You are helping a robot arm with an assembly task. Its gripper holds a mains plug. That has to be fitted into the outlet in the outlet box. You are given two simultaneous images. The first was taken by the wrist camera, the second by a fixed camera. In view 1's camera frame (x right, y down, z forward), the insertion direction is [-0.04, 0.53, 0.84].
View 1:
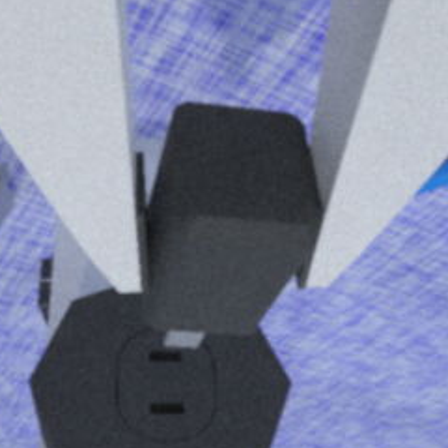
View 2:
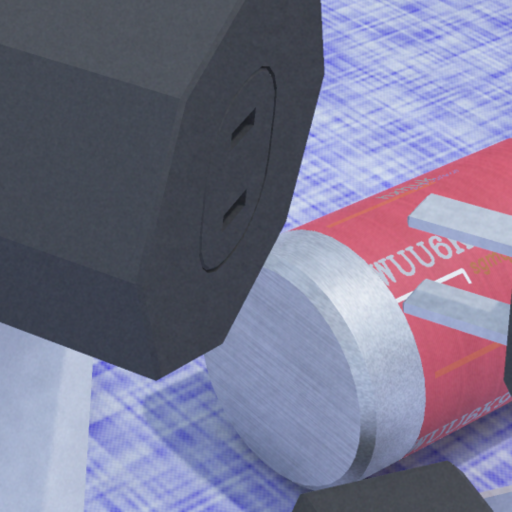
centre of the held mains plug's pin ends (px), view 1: (179, 313)
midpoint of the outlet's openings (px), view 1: (166, 381)
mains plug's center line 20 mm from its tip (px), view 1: (201, 265)
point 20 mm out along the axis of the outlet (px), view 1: (172, 338)
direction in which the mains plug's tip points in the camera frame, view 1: [-0.15, 0.44, 0.88]
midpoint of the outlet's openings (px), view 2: (238, 170)
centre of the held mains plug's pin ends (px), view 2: (414, 252)
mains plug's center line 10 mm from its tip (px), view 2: (490, 275)
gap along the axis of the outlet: 25 mm
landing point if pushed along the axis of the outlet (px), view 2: (232, 193)
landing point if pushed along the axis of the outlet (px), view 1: (171, 369)

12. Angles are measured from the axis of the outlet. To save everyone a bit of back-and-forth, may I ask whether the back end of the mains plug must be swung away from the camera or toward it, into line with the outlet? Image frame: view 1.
Away

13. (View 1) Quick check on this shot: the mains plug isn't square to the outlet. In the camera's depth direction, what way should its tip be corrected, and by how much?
Toward the camera, 4.8°

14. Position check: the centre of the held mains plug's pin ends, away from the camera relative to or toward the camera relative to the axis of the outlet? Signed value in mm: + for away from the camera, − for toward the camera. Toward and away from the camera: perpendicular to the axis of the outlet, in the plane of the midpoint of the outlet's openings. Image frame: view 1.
3

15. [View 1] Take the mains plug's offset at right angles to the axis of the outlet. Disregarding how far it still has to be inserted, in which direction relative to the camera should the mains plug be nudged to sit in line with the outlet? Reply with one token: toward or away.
toward

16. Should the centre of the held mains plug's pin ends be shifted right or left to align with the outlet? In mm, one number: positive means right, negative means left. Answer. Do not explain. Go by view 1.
-1

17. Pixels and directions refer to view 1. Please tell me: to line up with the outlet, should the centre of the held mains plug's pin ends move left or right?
left

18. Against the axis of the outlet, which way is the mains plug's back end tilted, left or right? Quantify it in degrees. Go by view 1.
7.2 degrees right
